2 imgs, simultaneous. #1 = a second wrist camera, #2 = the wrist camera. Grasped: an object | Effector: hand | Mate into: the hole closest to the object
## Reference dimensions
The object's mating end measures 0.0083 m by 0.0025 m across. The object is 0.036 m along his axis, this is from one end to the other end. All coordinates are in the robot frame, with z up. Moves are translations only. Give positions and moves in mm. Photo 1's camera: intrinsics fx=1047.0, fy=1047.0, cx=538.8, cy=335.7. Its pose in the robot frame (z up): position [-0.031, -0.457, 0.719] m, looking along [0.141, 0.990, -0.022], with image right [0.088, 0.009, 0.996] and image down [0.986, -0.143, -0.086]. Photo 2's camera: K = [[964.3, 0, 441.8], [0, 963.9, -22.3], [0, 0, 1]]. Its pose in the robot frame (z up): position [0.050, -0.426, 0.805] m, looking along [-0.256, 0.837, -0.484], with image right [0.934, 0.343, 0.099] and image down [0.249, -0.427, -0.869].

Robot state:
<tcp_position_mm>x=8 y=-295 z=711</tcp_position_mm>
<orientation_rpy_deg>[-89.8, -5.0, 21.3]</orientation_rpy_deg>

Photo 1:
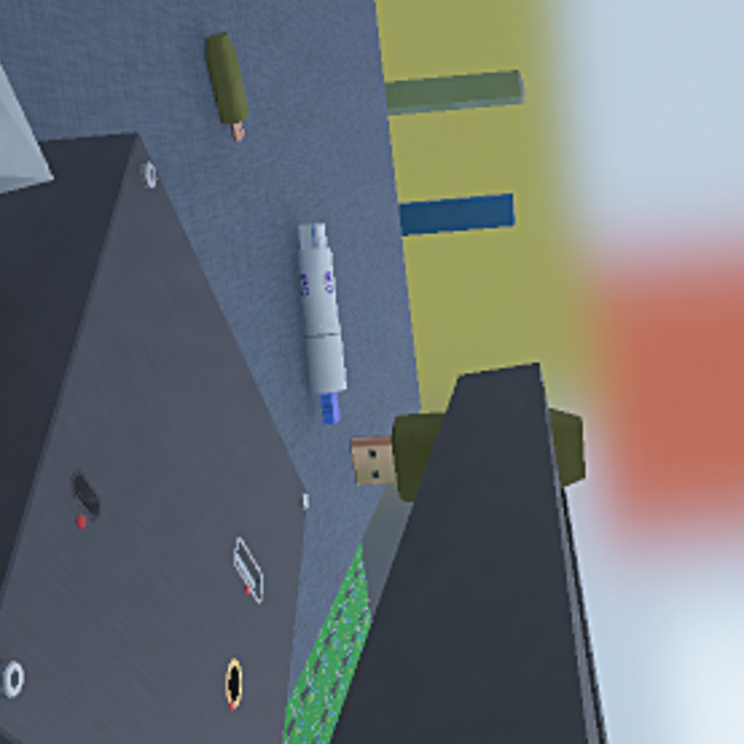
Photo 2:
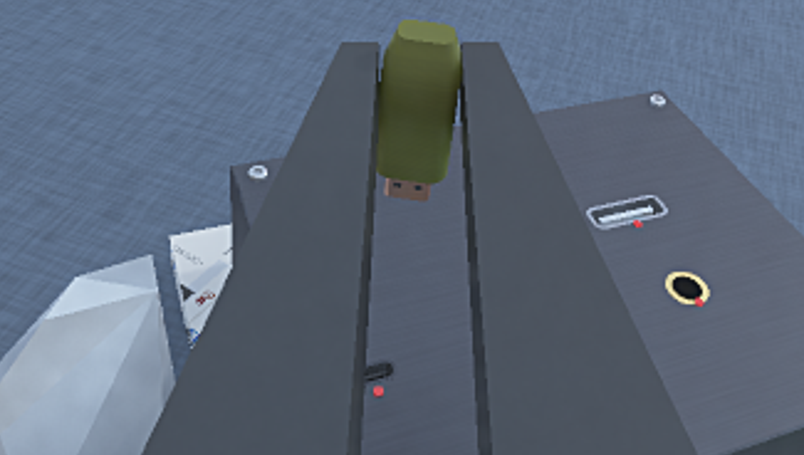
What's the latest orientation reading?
[-89.8, -5.0, 21.3]
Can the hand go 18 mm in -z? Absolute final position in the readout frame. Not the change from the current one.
x=8 y=-295 z=693
